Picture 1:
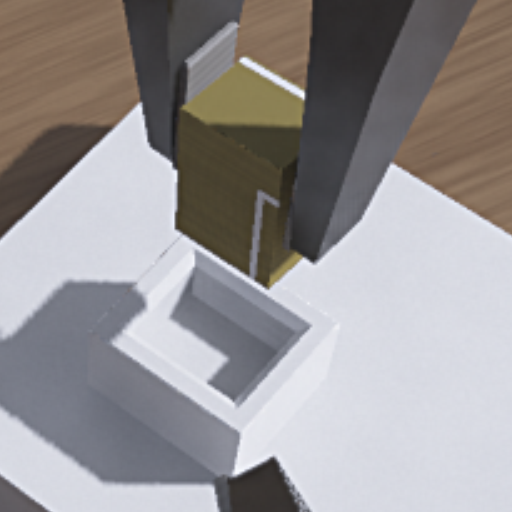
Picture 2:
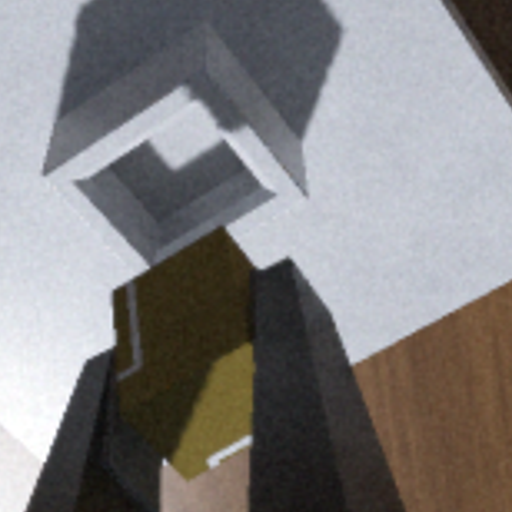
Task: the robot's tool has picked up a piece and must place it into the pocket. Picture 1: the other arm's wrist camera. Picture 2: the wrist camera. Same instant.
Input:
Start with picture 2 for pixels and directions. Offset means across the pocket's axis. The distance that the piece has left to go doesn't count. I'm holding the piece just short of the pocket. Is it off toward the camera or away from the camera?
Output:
It's off away from the camera.

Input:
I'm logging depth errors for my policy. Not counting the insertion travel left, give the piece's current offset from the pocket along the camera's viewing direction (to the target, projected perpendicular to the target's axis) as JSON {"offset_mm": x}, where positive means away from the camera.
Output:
{"offset_mm": 5.8}

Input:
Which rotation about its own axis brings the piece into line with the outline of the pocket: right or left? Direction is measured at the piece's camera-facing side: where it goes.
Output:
left

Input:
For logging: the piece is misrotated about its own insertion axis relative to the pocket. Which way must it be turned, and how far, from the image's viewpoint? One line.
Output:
counterclockwise 3 degrees

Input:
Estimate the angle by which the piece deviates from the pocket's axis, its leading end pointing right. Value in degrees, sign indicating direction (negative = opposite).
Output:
-7

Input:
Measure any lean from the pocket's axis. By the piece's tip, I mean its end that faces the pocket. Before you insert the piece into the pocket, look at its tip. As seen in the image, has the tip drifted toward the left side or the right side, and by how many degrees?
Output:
The left side, 7 degrees
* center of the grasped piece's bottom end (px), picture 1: (251, 233)
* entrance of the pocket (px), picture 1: (214, 326)
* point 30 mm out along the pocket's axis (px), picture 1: (228, 232)
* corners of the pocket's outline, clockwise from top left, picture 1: (195, 259), (297, 326), (234, 396), (131, 326)
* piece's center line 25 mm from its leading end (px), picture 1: (261, 130)
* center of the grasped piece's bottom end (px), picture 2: (194, 291)
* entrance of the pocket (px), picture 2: (175, 187)
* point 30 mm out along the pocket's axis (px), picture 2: (170, 287)
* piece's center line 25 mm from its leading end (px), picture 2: (212, 394)
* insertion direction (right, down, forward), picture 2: [0.00, -0.54, 0.84]
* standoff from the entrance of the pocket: 23.0 mm
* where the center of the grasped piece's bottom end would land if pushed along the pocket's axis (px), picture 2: (196, 216)
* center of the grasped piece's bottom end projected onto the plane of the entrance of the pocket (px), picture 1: (239, 304)
